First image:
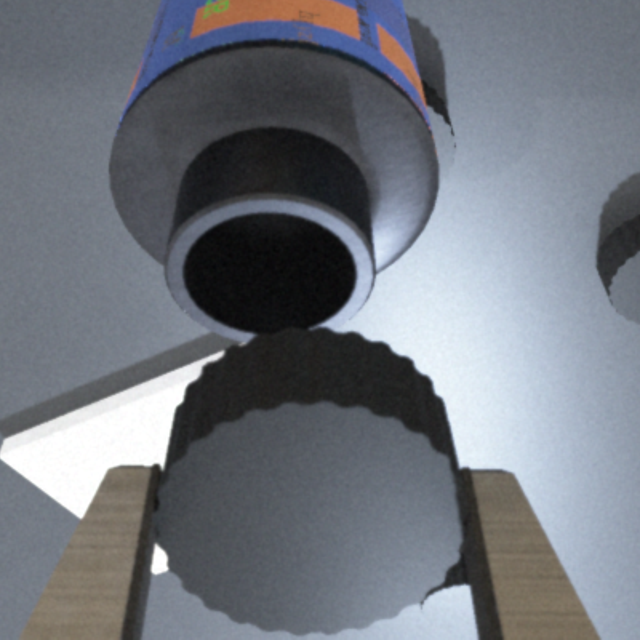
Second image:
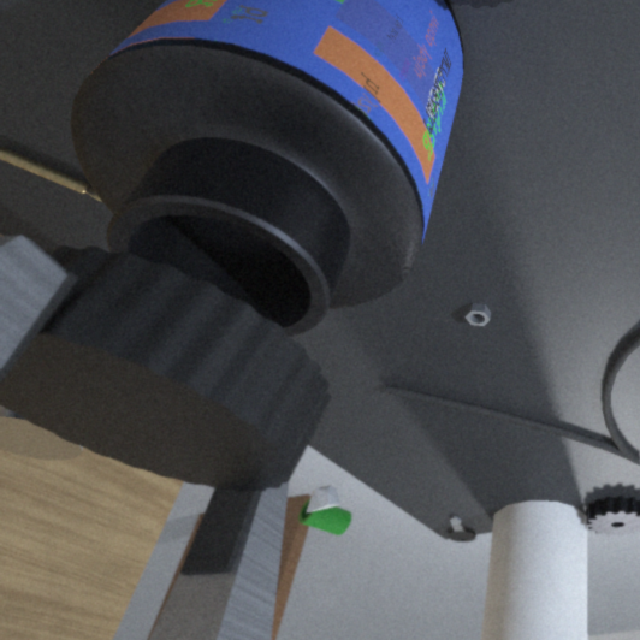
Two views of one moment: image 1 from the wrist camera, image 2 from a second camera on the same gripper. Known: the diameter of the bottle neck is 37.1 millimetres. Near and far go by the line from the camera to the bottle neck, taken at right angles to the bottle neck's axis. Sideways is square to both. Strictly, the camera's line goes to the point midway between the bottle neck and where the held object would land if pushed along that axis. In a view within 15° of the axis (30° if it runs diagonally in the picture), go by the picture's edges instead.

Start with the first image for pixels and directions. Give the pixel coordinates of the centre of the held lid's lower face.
(310, 441)

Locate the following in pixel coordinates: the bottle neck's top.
(270, 277)

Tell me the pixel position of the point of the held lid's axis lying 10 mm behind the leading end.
(311, 501)

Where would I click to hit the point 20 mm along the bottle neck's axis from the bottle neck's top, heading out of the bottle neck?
(264, 381)

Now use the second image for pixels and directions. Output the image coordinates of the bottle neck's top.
(224, 279)

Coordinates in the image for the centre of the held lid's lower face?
(191, 350)

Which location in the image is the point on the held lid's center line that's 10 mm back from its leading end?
(151, 403)

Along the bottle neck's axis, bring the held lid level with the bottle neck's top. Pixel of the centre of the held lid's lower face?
(245, 247)

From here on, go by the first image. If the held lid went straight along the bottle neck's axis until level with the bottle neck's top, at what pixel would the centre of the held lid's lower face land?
(309, 310)

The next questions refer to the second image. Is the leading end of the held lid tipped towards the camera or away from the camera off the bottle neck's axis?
towards

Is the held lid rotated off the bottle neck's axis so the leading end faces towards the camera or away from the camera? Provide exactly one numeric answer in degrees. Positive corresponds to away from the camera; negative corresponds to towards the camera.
-8

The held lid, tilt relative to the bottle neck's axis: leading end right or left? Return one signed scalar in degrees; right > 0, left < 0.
8

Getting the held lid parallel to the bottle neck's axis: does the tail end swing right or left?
right

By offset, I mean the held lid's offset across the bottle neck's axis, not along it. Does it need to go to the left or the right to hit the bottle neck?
left

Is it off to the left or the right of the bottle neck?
right

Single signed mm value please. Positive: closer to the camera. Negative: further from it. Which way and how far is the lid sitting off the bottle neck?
11.0

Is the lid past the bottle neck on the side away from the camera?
No

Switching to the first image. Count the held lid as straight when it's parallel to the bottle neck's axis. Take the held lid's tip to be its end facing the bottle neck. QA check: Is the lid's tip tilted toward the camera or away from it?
The tip is tilted 11° away from the camera.

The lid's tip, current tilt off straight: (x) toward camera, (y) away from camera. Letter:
y
